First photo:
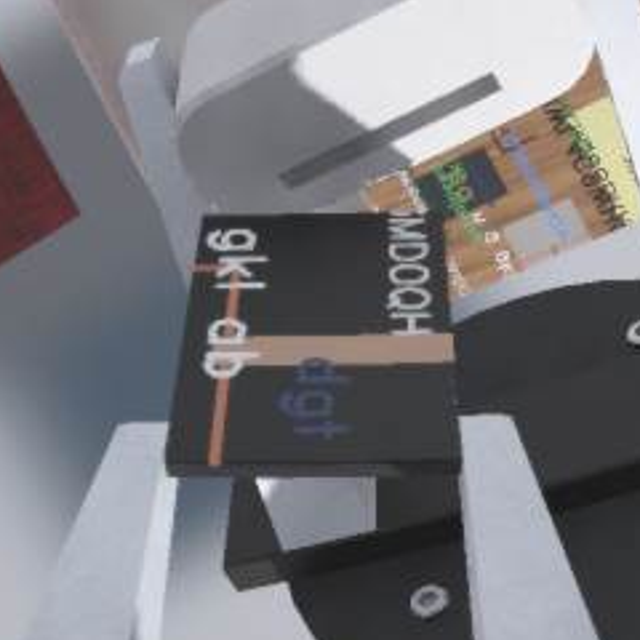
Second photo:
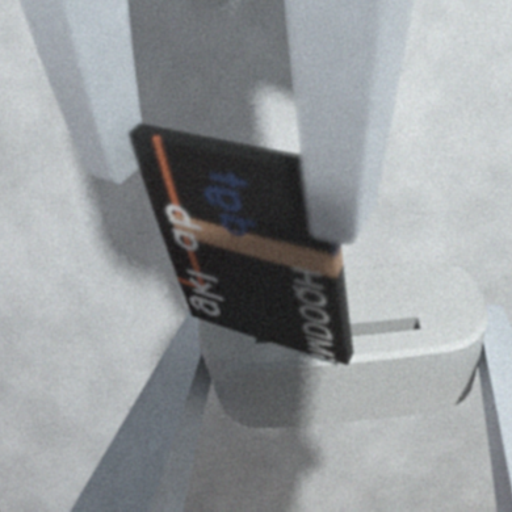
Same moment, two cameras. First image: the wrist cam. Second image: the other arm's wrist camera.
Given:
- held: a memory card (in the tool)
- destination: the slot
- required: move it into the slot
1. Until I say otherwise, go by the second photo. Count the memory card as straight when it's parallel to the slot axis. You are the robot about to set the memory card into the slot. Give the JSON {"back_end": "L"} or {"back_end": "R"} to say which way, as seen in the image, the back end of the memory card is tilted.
{"back_end": "L"}

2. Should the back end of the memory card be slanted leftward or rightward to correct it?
It should be slanted rightward.

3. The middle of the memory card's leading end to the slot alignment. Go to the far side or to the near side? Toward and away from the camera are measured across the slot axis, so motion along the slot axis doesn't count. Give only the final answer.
far side

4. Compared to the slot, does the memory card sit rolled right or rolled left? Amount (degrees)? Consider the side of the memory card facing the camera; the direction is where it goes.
27° left

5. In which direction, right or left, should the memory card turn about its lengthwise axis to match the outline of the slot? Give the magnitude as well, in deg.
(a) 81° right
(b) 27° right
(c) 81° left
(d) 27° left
b
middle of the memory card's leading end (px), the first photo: (322, 220)
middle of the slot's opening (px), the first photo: (388, 133)
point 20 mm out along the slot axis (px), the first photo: (402, 263)
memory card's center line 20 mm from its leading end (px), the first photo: (316, 365)
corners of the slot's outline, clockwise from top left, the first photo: (277, 174), (492, 71), (502, 89), (289, 191)
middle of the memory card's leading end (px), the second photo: (268, 336)
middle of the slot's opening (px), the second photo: (337, 331)
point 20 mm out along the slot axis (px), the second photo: (331, 232)
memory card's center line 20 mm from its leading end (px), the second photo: (241, 230)
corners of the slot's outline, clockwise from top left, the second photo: (253, 330), (418, 316), (421, 329), (253, 343)
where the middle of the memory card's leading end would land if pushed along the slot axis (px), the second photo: (272, 354)
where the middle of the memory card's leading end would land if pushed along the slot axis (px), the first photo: (321, 194)

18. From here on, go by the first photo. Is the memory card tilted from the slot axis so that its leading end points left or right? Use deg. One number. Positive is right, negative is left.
3

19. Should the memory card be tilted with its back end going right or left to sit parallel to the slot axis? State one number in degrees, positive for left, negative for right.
-3
